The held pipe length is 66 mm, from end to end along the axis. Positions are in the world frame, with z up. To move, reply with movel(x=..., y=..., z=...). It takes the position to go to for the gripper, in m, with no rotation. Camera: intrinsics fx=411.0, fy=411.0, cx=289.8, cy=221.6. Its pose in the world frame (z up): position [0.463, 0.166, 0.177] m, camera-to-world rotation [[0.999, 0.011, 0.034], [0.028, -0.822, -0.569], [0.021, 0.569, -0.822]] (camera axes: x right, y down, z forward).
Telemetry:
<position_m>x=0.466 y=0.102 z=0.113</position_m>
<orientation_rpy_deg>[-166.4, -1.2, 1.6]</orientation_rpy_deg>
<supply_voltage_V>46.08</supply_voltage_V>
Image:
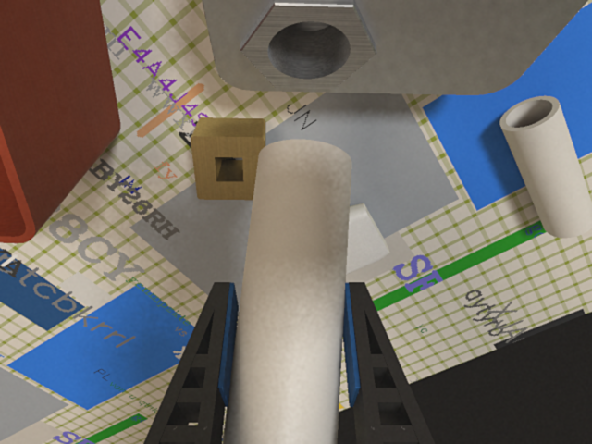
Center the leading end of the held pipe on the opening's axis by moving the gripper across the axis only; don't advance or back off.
movel(x=0.468, y=0.093, z=0.106)
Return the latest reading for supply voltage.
46.08 V
